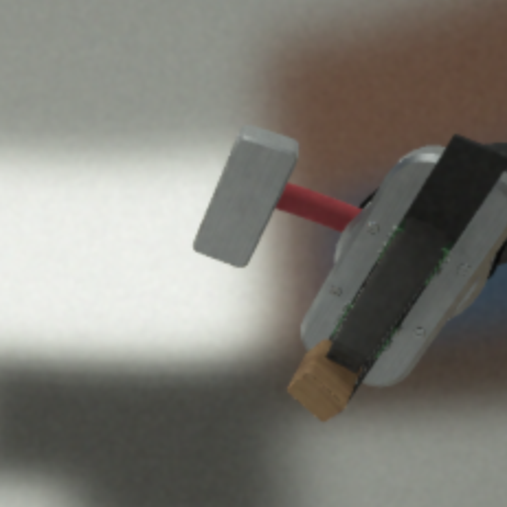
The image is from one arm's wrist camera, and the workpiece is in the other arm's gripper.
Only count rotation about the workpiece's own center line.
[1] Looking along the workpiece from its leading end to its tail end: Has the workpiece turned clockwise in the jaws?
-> Yes
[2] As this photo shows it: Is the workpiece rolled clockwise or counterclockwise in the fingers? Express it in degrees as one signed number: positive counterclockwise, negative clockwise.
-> -17.7
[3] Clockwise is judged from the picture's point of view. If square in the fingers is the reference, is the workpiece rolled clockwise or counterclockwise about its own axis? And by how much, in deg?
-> Clockwise, 17.7°
